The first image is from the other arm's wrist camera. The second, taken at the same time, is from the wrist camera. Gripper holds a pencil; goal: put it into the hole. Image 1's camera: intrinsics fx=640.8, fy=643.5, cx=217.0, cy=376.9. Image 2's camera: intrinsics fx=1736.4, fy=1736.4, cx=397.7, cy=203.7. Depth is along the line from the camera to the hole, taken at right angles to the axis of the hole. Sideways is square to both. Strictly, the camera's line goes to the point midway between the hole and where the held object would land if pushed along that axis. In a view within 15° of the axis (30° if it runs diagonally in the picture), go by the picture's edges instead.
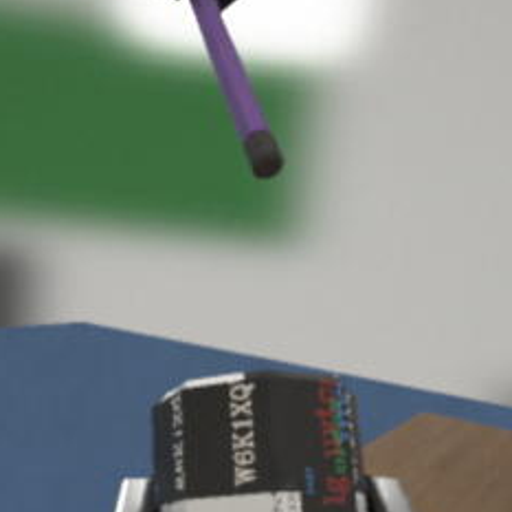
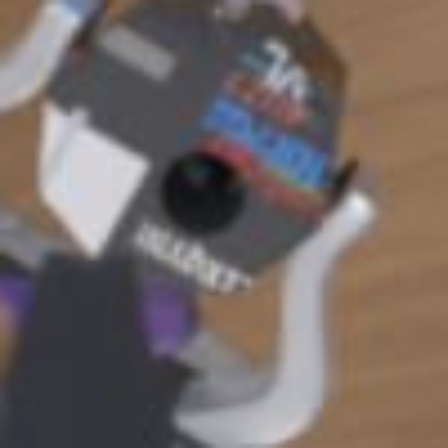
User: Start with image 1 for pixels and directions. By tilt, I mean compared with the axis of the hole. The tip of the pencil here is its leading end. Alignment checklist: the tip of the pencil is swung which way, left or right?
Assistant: right

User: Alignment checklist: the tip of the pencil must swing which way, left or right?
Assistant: left

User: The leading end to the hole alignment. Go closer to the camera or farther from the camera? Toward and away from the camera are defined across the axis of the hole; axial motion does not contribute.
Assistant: closer

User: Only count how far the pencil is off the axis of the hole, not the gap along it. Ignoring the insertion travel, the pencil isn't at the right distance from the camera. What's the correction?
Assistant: Bring it closer to the camera.

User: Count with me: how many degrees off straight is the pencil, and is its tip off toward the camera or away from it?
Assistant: 14 degrees, toward the camera.

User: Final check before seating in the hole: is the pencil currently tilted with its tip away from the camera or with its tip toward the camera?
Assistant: It is tilted with its tip 14° toward the camera.
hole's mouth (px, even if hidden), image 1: (277, 390)
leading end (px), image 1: (269, 168)
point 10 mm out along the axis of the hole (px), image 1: (274, 346)
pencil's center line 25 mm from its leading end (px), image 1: (243, 103)
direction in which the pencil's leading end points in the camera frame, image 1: [0.23, 0.84, -0.49]
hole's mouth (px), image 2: (202, 193)
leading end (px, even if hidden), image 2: (168, 318)
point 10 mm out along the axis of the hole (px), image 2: (193, 212)
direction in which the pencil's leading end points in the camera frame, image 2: [0.02, 0.05, 1.00]
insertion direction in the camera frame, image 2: [0.02, -0.27, 0.96]
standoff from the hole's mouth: 54.8 mm
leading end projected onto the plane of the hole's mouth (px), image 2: (223, 191)
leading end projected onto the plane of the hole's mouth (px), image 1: (288, 392)
